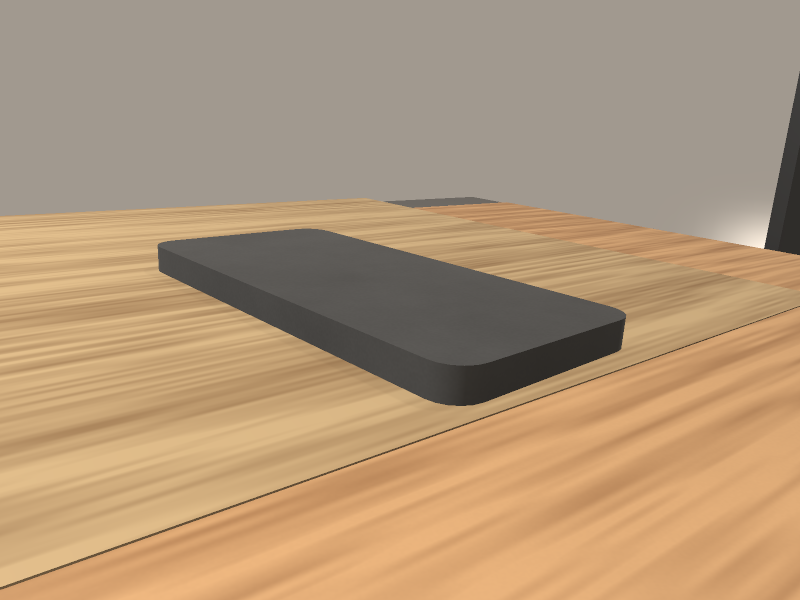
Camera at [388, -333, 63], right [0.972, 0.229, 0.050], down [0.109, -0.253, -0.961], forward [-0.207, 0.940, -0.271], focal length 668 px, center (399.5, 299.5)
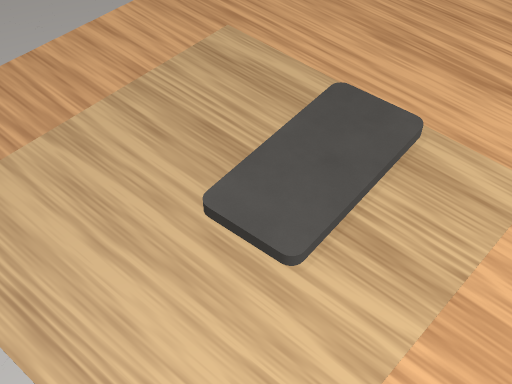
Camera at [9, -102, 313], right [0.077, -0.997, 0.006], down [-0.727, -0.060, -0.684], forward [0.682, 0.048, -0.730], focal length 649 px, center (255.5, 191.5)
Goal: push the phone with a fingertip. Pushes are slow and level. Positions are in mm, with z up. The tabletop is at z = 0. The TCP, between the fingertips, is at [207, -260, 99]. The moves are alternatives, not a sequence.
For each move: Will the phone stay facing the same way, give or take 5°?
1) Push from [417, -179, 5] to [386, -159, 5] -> Yes
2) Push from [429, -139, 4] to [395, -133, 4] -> Yes
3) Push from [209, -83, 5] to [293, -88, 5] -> No
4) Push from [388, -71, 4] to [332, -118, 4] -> Yes
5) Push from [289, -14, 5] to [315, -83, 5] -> No
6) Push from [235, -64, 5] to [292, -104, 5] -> Yes
